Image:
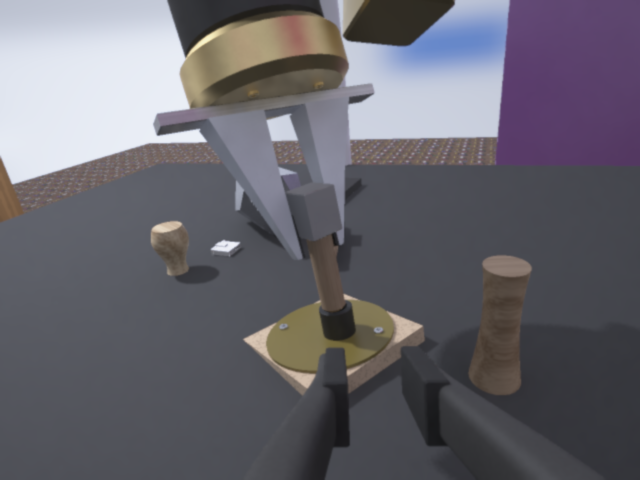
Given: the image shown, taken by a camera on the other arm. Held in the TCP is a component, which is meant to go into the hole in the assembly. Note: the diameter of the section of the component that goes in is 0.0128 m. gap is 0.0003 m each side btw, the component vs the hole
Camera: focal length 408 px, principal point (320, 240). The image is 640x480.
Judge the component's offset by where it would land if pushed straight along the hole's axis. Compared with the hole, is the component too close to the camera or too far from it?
Too close
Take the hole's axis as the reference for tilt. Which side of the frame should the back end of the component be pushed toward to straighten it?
Right
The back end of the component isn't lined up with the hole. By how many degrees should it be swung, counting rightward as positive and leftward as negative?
+2°
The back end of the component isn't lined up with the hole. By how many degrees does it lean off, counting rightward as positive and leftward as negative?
-2°
